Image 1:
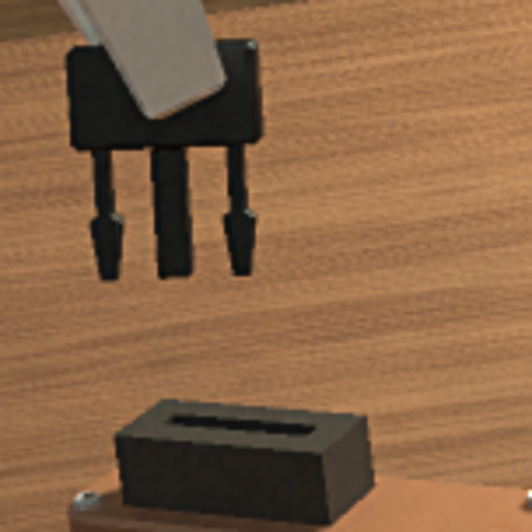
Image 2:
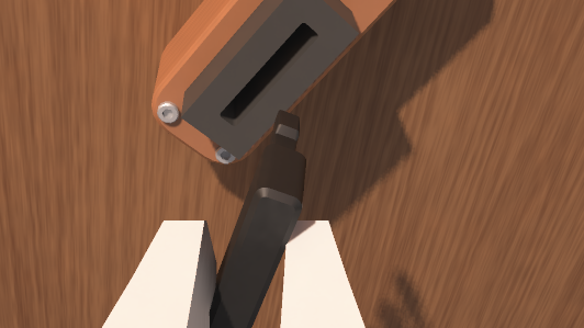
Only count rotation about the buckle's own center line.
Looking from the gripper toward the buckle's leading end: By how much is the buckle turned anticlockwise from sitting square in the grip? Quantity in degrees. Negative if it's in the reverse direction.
-22.0
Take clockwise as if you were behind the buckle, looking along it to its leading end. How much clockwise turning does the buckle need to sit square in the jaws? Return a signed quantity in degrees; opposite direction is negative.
-22.0
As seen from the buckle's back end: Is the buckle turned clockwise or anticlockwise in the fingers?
Clockwise
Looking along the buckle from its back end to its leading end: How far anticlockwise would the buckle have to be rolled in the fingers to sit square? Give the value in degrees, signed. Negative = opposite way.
22.0
